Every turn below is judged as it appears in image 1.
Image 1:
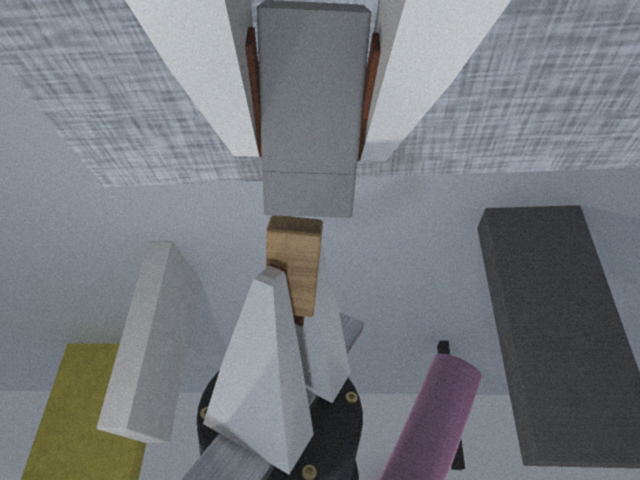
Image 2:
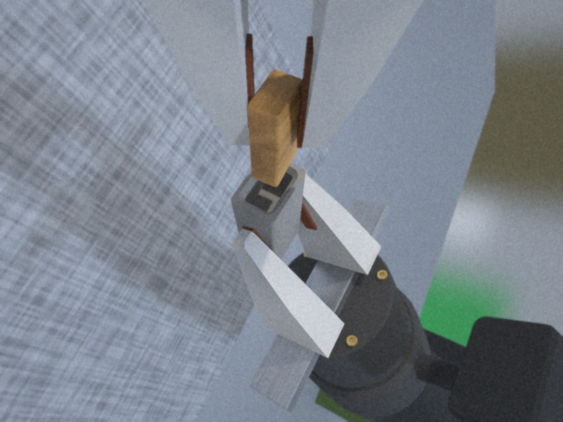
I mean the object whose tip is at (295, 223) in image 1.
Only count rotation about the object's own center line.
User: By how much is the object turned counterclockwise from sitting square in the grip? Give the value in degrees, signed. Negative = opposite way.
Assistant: 24

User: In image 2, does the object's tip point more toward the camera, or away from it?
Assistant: away
